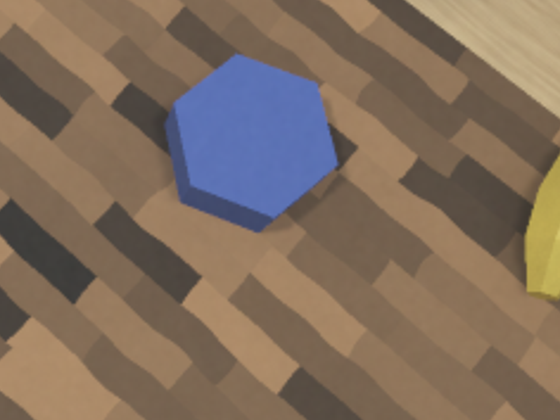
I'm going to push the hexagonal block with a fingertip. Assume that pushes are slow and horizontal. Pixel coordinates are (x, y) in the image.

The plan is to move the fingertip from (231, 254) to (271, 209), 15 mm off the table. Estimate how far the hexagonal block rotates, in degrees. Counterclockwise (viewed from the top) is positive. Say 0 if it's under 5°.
17
